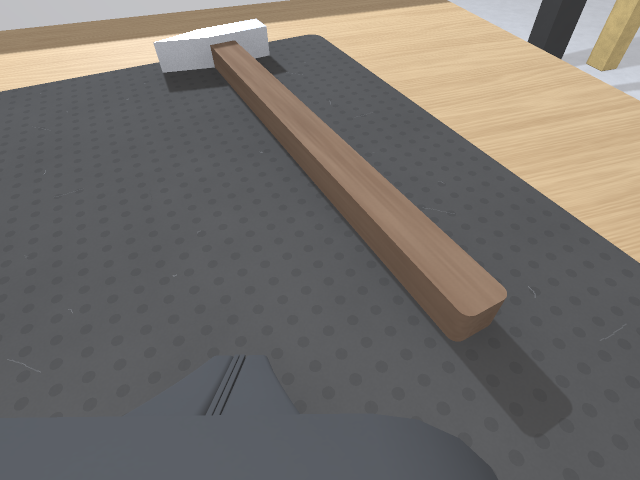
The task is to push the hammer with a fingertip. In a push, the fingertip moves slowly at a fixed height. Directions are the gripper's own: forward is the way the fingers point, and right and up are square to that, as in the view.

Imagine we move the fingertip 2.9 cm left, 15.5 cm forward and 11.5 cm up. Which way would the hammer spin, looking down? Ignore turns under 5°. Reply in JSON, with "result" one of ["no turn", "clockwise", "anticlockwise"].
{"result": "anticlockwise"}

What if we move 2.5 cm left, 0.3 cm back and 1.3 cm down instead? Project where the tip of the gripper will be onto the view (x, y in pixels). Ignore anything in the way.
[149, 412]
